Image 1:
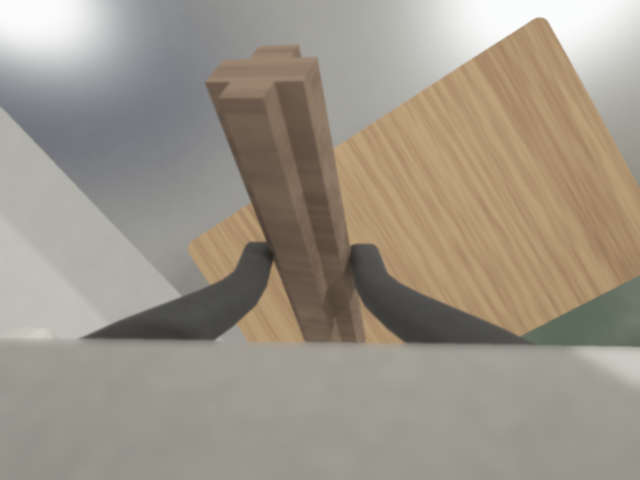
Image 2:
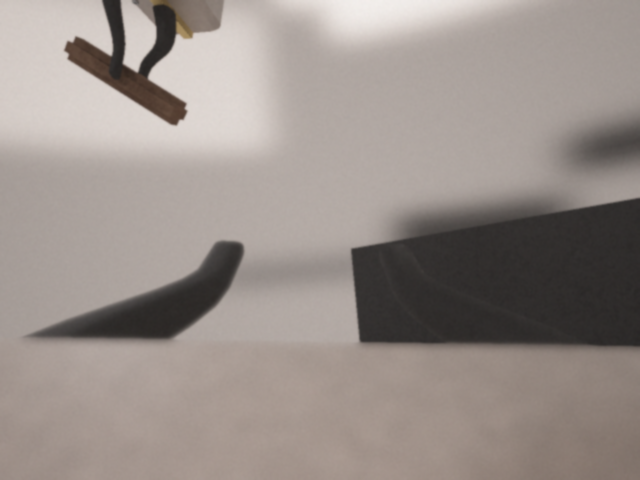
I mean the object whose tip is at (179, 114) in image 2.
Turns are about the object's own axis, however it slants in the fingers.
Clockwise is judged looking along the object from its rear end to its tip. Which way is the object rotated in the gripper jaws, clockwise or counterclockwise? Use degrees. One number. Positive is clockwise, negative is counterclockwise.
+16
